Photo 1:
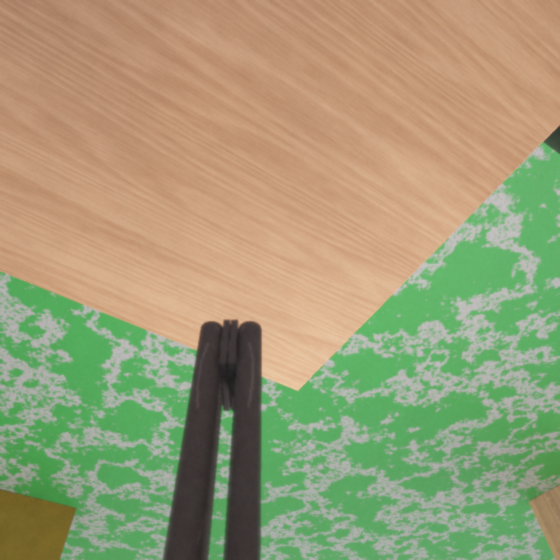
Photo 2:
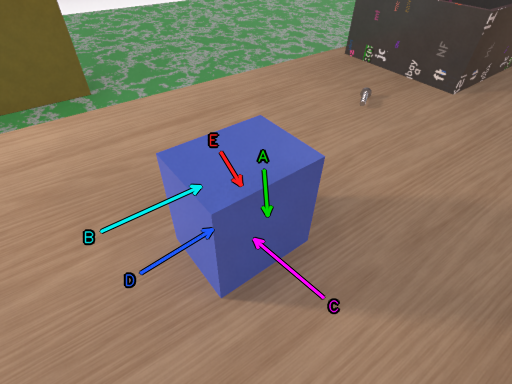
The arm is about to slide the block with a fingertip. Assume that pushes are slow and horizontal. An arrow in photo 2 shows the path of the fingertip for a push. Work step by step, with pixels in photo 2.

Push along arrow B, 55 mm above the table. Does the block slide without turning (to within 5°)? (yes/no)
Center of mass: [241, 202]
Path: [101, 231] to [200, 186]
The line of the push goes through the center of mass.
That leaves almost no lever to turn it.
Answer: yes
